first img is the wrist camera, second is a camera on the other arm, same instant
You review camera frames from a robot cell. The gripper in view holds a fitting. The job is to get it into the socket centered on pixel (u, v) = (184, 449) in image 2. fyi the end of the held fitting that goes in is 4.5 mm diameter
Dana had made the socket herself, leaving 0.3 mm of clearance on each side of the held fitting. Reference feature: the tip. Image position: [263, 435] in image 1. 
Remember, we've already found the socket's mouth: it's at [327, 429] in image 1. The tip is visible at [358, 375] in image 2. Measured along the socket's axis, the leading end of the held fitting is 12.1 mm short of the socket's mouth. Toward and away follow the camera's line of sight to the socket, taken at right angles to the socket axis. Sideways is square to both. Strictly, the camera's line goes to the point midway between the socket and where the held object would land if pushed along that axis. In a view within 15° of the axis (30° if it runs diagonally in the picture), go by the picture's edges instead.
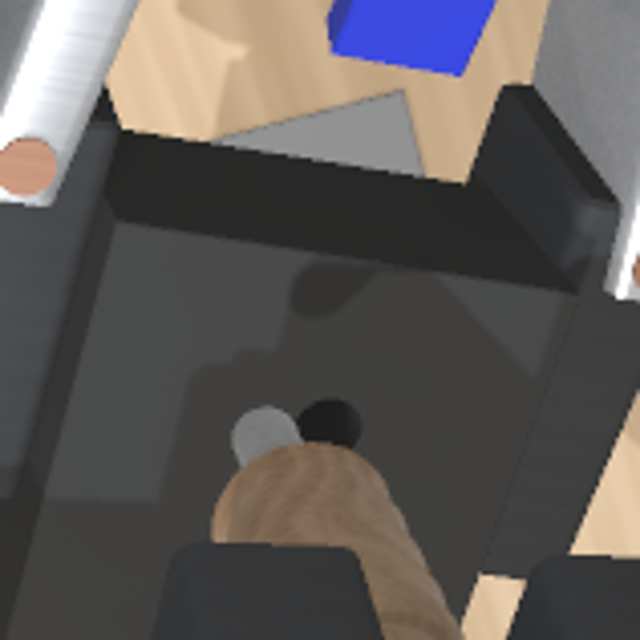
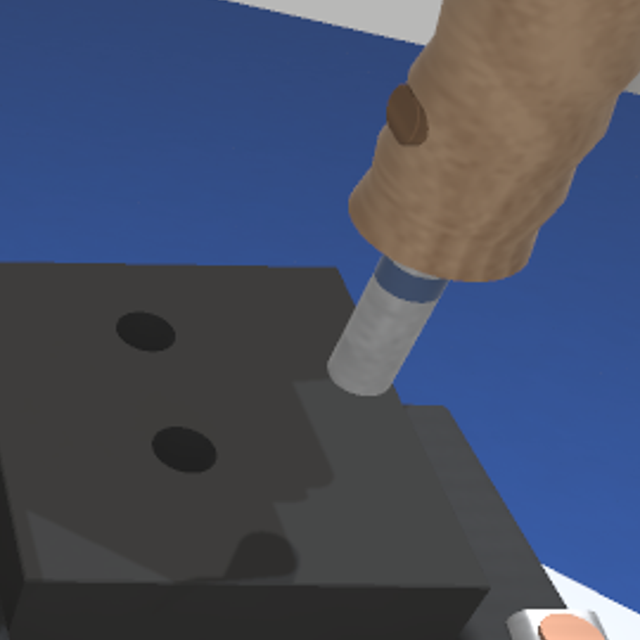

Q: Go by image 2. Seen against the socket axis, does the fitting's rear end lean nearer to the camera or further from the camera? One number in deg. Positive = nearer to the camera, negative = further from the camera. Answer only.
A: -1
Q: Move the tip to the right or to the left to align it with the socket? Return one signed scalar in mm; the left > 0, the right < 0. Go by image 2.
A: 9
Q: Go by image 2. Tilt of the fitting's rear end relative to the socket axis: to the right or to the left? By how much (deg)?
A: right, 1°
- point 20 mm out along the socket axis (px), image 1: [394, 549]
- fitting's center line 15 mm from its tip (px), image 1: [305, 529]
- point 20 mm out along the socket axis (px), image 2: [261, 258]
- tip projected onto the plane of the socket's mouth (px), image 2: [302, 485]
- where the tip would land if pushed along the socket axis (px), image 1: [230, 368]
